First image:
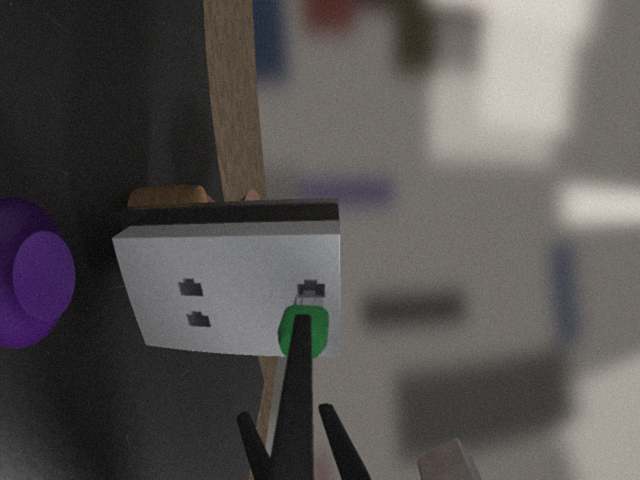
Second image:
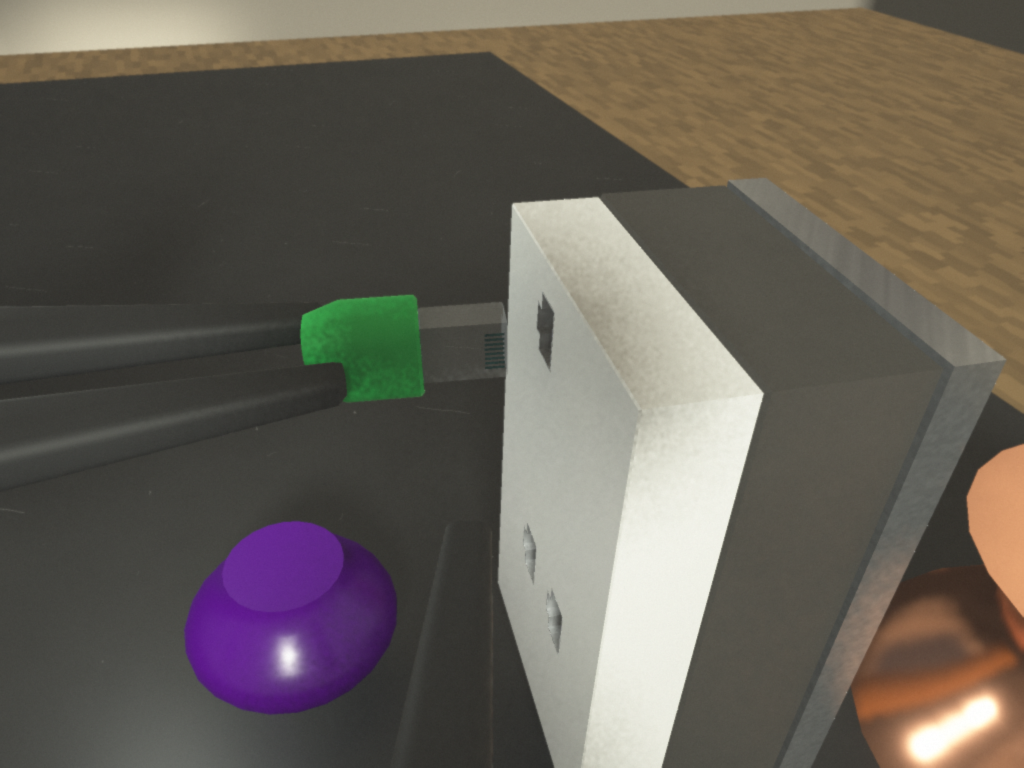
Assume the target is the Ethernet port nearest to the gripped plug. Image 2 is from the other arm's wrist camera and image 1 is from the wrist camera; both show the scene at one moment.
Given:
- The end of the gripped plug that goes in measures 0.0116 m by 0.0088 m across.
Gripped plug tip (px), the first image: [309, 301]
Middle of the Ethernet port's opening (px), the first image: [311, 290]
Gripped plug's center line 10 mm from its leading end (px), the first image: [307, 312]
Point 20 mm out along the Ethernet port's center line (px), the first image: [308, 316]
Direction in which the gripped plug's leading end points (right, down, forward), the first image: [0.07, -0.23, 0.97]
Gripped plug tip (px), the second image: [505, 339]
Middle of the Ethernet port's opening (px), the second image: [546, 331]
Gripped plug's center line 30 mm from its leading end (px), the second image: [334, 352]
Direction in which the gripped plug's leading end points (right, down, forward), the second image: [0.99, -0.08, 0.11]
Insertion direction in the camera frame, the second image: [0.97, -0.12, 0.22]
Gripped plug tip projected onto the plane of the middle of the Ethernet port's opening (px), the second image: [547, 334]
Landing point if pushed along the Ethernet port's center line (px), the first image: [310, 292]

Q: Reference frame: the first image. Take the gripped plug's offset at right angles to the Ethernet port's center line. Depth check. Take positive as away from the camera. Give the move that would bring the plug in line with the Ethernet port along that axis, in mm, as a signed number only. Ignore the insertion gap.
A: -1

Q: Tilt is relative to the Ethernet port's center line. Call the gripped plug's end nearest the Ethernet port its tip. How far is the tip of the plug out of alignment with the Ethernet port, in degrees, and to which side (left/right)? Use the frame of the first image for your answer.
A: 3 degrees, right

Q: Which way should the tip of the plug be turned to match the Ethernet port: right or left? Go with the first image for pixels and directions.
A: Left

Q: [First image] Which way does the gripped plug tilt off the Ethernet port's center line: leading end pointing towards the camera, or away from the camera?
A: Away

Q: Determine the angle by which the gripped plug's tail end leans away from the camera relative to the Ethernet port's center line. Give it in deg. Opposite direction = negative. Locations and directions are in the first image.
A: -6

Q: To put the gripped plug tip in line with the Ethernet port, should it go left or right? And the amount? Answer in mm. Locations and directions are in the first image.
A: 0 mm

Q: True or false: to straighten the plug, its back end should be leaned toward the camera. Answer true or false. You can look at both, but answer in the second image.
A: true

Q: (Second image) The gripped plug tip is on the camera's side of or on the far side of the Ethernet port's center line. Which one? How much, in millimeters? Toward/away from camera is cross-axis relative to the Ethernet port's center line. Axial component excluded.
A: 0 mm

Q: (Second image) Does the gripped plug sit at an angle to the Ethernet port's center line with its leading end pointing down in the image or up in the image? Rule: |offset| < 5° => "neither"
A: neither
